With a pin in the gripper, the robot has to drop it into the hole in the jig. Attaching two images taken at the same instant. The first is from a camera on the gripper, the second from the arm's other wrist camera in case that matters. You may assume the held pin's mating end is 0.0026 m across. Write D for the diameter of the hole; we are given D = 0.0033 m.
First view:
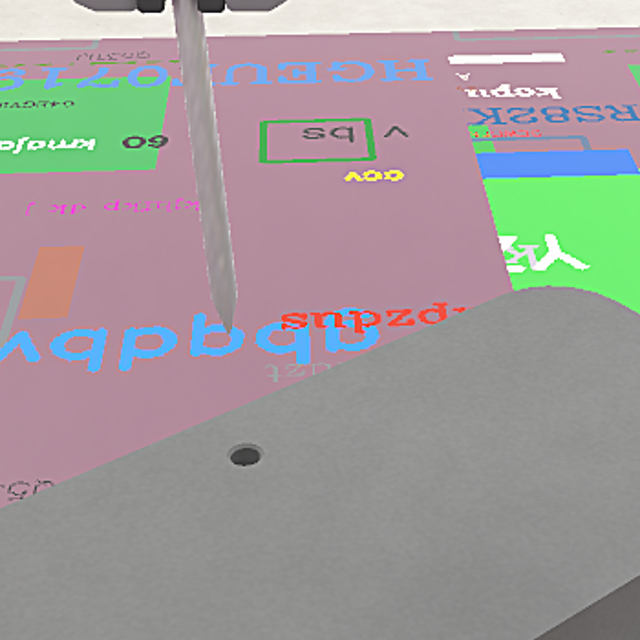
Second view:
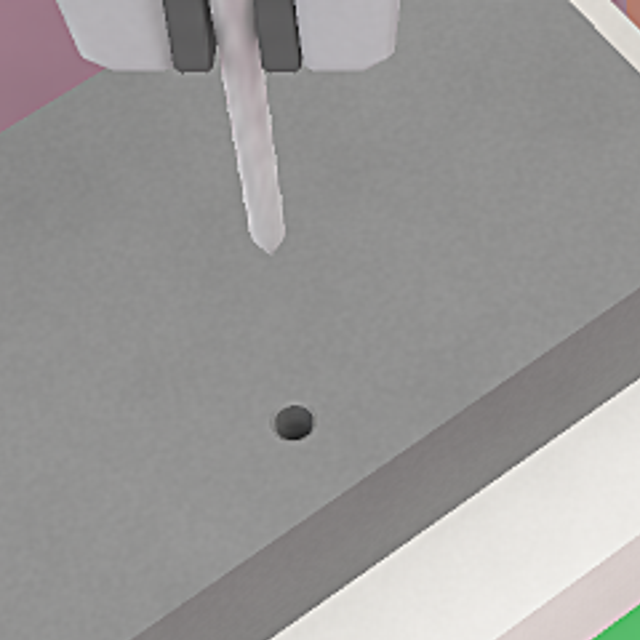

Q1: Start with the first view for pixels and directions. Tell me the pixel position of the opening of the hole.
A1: (245, 454)
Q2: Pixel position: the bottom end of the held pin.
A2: (229, 333)
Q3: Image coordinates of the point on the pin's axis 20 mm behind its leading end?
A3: (203, 133)
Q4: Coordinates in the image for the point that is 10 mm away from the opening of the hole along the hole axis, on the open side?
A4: (239, 378)
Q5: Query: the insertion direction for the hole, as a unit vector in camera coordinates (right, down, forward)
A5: [0.00, 0.82, 0.57]
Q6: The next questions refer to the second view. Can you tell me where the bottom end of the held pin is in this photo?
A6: (270, 252)
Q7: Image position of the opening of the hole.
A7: (293, 420)
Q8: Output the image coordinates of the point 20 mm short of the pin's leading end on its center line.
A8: (252, 133)
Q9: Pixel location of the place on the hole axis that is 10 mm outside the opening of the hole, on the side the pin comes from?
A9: (279, 362)
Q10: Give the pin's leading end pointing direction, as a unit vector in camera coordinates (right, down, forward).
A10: [-0.07, 0.21, 0.98]
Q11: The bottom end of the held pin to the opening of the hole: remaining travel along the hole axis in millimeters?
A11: 19 mm
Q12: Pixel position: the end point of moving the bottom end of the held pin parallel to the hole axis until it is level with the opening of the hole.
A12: (297, 371)
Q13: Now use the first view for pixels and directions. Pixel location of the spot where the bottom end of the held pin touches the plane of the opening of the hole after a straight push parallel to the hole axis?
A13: (240, 481)
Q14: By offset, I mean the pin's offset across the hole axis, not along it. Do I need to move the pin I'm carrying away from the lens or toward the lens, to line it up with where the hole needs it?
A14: I need to move it away from the lens.
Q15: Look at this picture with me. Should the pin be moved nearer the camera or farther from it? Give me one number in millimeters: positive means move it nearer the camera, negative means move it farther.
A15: -5 mm
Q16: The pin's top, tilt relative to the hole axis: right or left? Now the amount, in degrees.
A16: 3° left
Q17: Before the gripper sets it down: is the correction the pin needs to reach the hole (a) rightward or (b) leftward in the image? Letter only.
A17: a
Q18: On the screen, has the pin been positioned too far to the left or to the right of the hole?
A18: It has been positioned too far to the left.
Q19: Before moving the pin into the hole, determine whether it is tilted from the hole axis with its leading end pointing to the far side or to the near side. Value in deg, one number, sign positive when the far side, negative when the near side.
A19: -10
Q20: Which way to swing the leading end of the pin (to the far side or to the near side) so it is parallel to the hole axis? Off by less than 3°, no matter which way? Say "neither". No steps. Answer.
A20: far side
